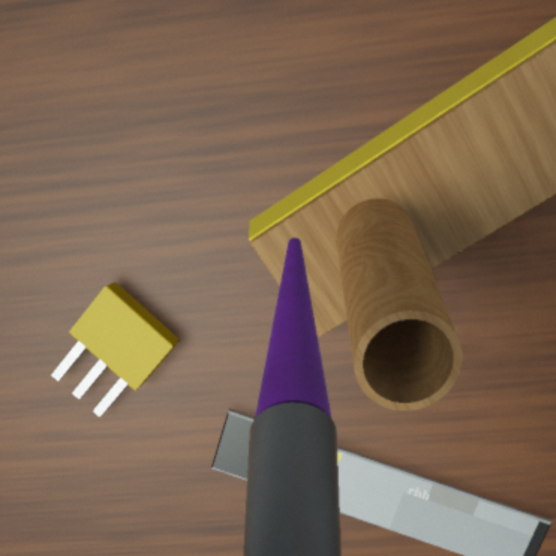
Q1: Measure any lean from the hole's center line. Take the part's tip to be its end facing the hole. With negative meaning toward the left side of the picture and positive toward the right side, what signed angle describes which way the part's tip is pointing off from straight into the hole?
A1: +3.7°

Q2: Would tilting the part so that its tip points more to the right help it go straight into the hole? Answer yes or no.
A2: no

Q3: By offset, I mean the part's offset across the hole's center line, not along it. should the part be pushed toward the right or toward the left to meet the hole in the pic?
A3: toward the right

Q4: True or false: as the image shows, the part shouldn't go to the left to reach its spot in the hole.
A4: True

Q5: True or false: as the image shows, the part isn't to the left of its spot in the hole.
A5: False

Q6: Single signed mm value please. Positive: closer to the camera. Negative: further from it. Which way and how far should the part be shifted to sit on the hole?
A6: -26.9

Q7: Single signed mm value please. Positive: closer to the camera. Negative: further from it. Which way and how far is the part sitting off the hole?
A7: 26.9

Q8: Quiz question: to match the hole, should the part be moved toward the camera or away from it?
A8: Away from it

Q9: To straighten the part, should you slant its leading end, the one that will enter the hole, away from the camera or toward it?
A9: away

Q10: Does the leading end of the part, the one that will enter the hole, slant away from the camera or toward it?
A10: toward
